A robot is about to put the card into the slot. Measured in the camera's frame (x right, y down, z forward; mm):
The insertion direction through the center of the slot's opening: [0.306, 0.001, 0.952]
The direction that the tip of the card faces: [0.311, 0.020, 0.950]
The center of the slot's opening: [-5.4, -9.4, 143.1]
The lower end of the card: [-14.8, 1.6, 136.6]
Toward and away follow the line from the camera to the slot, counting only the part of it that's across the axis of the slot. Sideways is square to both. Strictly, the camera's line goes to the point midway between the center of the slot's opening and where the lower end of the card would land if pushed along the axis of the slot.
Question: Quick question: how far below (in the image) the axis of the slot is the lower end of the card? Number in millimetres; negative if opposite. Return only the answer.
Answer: 11

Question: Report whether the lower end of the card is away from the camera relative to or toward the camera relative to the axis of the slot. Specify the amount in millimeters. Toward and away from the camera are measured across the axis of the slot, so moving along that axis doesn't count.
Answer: Away, 6 mm

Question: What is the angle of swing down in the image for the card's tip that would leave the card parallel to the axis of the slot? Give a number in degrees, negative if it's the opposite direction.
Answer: -1

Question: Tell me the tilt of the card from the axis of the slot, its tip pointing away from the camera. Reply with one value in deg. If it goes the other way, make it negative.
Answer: 0
